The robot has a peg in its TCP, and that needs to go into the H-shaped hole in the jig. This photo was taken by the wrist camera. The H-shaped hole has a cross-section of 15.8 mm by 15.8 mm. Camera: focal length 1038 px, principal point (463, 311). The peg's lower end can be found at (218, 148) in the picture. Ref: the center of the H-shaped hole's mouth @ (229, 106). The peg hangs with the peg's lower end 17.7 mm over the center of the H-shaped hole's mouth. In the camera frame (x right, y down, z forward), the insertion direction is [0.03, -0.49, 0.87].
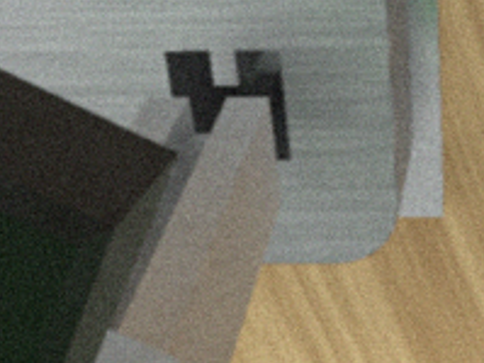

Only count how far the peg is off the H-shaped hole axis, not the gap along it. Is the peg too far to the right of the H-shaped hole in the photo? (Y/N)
Y

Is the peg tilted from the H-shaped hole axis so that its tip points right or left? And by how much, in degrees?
0°

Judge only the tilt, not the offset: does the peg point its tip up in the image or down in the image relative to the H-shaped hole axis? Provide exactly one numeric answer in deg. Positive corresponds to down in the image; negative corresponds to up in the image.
-8

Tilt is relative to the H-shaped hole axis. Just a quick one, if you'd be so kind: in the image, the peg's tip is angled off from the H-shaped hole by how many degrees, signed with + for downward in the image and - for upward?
-8°

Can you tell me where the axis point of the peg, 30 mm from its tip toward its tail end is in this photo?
(154, 291)

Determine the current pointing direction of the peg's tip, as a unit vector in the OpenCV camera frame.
[0.03, -0.61, 0.80]

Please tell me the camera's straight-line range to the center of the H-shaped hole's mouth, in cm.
15.1 cm

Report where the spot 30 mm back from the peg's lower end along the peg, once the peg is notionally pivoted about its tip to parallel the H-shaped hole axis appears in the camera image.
(146, 255)

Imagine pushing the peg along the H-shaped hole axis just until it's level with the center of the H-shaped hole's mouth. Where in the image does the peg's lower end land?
(247, 103)
